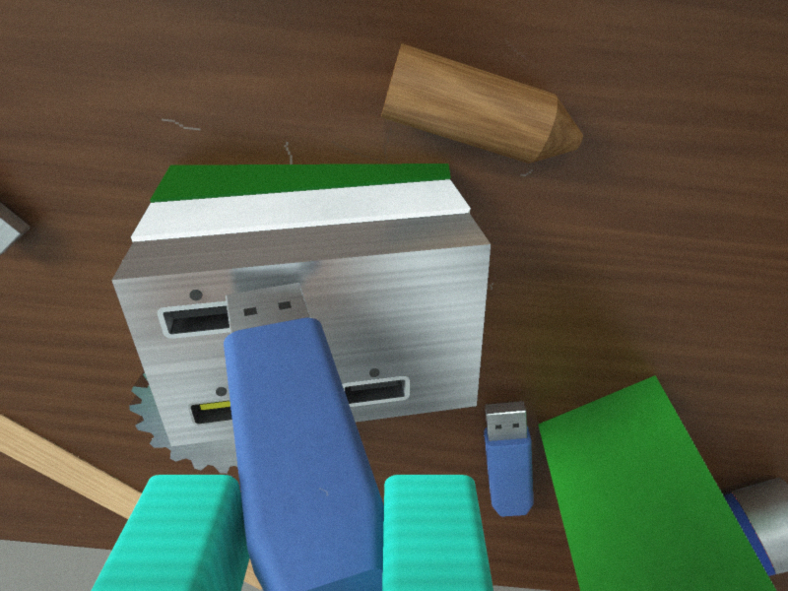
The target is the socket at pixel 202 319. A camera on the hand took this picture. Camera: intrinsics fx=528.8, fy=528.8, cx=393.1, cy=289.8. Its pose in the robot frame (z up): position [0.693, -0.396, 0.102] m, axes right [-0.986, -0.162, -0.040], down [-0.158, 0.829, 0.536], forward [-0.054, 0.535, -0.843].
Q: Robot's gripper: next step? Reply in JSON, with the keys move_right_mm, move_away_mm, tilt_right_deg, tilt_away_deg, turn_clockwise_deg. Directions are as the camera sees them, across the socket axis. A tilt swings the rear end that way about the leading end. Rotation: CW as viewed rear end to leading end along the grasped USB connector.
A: {"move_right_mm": -9.4, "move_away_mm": 7.9, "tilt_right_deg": -10, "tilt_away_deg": -2, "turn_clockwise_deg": -2}

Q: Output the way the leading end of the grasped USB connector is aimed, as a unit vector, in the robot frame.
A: [0.36, -0.02, -0.93]

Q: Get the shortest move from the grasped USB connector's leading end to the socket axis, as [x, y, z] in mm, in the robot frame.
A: [10.1, 6.6, 2.2]

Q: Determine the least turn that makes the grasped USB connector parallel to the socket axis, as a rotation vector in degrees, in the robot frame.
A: [3, 10, 1]

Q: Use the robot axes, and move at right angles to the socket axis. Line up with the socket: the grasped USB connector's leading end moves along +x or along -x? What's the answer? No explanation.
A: +x

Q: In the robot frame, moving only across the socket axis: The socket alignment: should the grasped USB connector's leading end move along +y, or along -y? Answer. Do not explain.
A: +y
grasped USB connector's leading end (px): [264, 298]
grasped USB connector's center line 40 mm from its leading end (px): [313, 512]
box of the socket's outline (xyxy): [162, 304, 241, 334]
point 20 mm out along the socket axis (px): [182, 400]
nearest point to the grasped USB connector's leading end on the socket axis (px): [200, 328]
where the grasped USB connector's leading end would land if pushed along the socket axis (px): [265, 289]
